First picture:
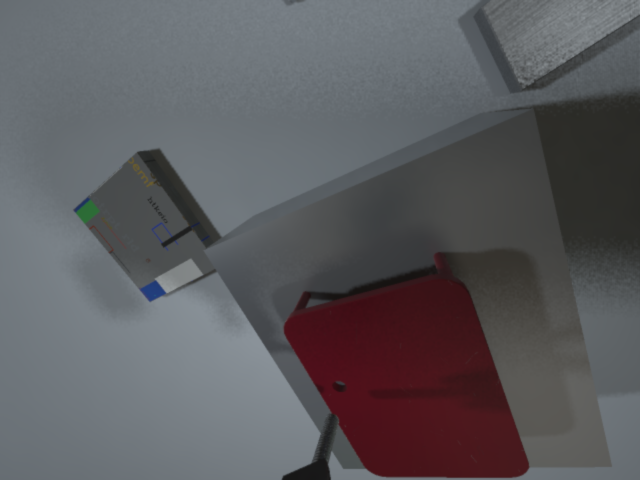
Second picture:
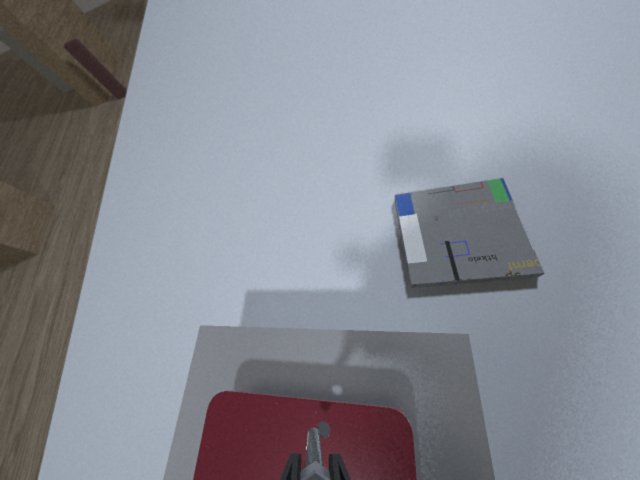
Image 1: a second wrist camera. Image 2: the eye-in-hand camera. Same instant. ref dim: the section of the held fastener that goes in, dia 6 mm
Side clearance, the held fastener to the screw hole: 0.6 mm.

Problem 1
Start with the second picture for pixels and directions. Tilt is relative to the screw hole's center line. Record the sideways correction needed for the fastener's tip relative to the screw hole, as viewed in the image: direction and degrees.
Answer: Right, 16°
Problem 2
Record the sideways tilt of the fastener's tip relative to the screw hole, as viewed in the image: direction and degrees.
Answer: Left, 16°
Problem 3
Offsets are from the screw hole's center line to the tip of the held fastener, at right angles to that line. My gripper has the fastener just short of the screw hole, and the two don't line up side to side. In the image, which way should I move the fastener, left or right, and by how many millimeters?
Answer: Right, 1.1 mm
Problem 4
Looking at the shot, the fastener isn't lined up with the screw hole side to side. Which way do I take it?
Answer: Right
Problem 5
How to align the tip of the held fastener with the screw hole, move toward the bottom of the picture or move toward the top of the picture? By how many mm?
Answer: 1.1 mm down
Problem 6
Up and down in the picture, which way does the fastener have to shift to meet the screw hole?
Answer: Down
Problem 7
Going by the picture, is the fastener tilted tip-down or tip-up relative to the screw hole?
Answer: tip-up
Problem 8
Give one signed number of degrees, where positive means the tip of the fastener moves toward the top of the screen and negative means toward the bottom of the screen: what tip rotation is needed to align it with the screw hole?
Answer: -6
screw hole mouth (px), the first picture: (339, 386)
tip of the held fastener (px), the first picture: (332, 419)
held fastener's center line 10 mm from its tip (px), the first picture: (327, 437)
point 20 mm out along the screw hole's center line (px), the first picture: (331, 429)
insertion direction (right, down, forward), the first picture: [0.23, -0.39, 0.89]
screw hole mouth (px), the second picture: (323, 430)
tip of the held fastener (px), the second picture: (313, 434)
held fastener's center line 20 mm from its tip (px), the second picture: (314, 455)
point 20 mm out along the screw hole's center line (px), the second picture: (312, 441)
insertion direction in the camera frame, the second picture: [0.24, 0.42, 0.88]
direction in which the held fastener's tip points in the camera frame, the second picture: [-0.04, 0.32, 0.95]
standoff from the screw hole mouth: 15.0 mm
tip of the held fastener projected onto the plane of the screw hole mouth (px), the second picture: (321, 427)
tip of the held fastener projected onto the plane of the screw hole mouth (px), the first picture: (338, 388)
